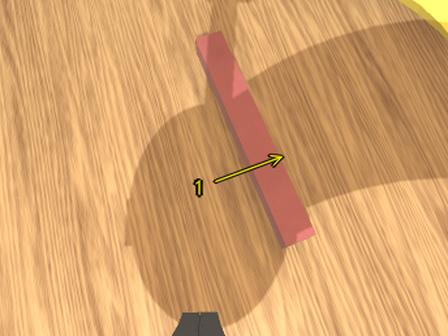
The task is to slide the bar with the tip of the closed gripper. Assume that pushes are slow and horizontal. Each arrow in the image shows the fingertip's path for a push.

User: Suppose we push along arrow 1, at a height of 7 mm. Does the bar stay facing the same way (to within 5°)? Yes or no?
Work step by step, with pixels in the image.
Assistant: The push goes from (215, 181) to (281, 156).
In the image, it goes mostly right.
The center of mass is at (249, 133).
The push's line passes below the center of mass.
Pushing right, below the center of mass, turns it counterclockwise.
Answer: No
